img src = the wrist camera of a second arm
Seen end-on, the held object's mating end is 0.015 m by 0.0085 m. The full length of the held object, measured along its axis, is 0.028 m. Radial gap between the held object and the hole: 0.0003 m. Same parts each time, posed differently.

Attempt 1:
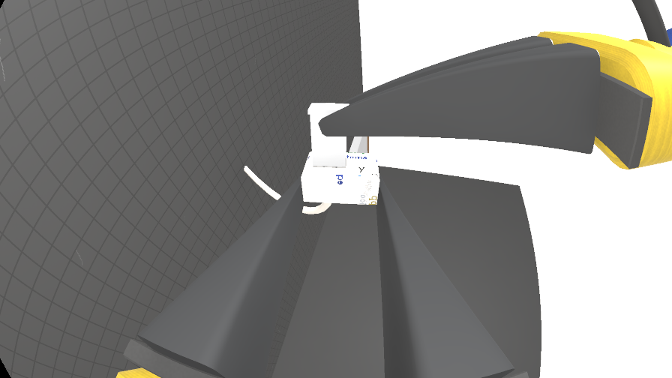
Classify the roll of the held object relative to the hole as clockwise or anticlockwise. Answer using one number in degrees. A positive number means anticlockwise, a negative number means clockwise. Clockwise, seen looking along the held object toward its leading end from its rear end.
0
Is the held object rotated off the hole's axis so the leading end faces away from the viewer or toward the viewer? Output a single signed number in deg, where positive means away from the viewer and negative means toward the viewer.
0
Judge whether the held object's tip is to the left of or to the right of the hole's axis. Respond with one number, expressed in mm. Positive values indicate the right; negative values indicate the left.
0
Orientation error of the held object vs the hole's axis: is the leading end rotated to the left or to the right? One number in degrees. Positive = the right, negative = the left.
0
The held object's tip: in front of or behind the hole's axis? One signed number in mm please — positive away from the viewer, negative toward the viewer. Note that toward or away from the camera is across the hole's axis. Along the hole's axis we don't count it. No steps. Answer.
0
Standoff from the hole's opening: 0 mm

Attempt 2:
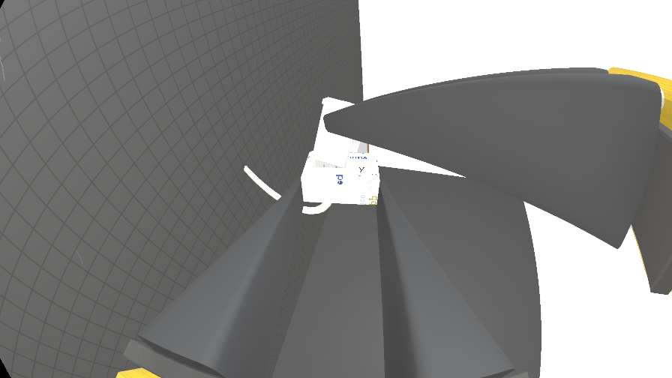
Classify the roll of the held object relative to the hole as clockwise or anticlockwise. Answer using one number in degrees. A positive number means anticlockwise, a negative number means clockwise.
-9
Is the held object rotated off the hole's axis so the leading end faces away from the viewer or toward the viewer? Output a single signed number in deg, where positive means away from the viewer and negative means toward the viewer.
-8
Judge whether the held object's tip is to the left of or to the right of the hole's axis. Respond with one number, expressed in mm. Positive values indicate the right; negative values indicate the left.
0
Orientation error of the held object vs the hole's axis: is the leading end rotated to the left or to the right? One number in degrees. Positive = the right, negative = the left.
-13
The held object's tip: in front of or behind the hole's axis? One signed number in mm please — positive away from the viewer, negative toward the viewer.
-2
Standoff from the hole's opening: 2 mm

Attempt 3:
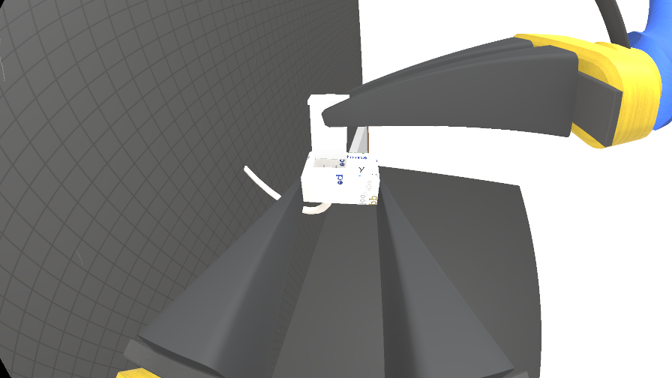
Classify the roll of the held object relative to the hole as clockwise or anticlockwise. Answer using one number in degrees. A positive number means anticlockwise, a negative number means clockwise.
0
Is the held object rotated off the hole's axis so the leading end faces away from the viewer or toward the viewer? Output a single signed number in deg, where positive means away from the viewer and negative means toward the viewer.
0
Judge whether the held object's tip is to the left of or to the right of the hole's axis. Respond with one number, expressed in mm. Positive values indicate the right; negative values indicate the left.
0
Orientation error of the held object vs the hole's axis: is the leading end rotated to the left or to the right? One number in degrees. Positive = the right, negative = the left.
0
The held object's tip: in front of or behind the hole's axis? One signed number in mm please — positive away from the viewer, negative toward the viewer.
0
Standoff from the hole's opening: 4 mm

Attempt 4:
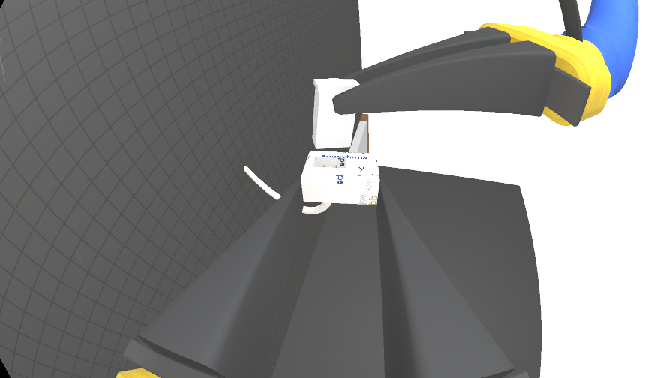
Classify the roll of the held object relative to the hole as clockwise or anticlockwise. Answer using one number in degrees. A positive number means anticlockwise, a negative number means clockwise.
19
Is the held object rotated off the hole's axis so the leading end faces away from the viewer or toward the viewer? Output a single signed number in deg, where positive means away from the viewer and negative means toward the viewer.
5
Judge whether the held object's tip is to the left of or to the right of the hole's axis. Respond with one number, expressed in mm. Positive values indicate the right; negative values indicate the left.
1
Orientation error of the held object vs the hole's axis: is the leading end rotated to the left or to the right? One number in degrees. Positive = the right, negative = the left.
-5
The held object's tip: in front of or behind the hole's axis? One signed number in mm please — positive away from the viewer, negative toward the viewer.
-4
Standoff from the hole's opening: 12 mm

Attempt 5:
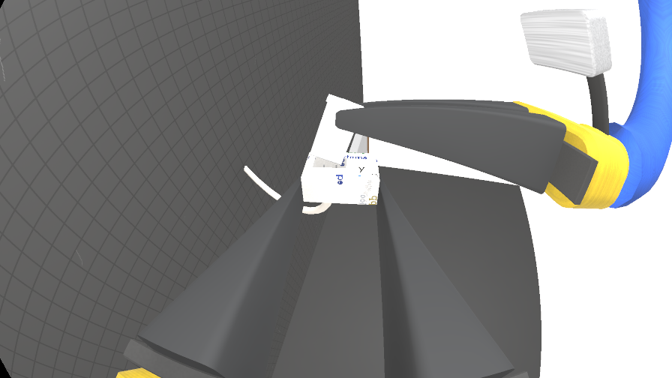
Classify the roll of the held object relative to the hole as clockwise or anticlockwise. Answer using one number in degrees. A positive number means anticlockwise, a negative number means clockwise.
0
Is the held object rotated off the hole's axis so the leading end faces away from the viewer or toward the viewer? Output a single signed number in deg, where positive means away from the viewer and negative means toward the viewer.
-6
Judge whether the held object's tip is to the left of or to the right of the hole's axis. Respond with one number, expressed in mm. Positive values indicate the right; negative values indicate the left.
-2
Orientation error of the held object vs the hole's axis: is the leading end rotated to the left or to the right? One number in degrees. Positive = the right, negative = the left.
-20
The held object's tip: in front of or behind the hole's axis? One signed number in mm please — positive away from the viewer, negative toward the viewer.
1
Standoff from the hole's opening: 3 mm
